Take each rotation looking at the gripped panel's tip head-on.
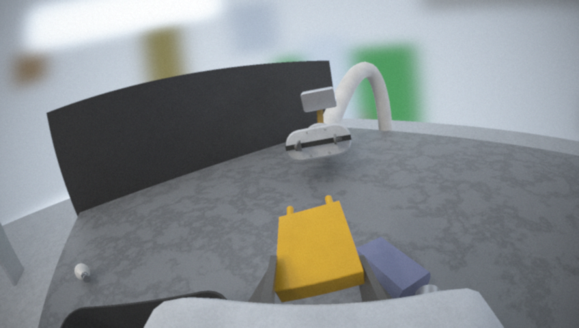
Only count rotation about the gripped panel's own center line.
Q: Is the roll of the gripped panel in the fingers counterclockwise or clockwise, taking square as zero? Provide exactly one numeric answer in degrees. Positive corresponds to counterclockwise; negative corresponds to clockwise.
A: -18

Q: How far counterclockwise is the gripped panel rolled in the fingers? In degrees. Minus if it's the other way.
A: -18

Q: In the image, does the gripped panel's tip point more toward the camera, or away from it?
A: away
